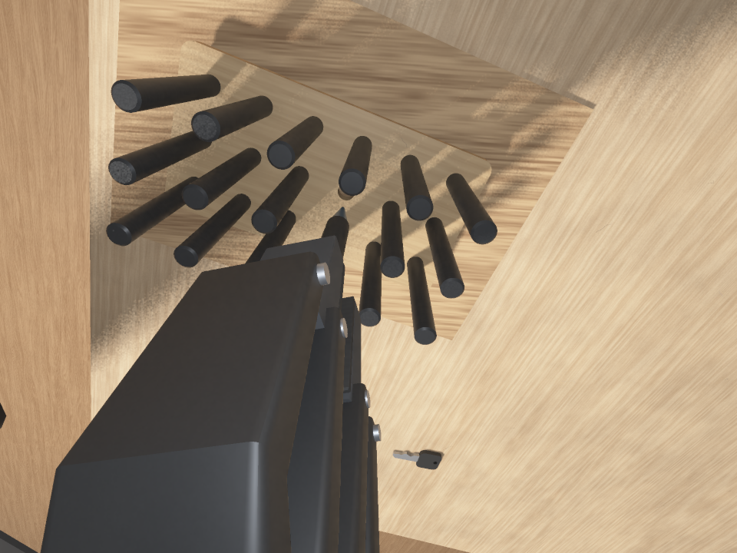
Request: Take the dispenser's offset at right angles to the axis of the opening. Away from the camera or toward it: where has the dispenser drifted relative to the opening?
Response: Toward it
